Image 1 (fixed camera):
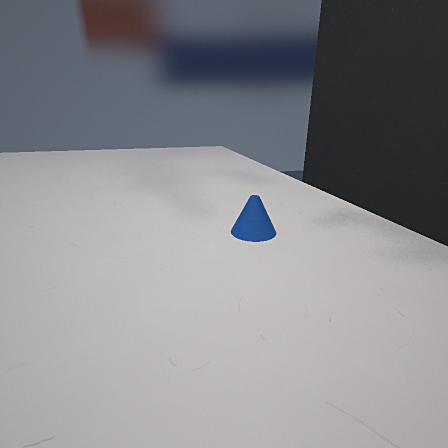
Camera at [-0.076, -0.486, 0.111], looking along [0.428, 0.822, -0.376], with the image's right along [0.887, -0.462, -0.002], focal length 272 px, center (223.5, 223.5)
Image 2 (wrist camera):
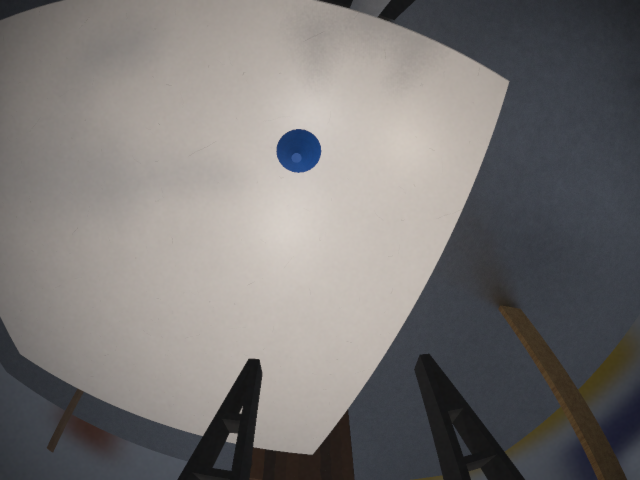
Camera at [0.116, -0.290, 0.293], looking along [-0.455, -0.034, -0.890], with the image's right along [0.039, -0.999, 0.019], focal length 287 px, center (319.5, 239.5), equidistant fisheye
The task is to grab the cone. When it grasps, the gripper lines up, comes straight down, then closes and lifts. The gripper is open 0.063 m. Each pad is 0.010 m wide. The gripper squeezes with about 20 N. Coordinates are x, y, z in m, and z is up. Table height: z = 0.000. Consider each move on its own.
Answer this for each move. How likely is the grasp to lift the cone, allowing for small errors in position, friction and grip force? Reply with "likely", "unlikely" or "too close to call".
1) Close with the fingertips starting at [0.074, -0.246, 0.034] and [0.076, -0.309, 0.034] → too close to call
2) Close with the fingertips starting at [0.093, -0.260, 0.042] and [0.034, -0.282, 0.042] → unlikely
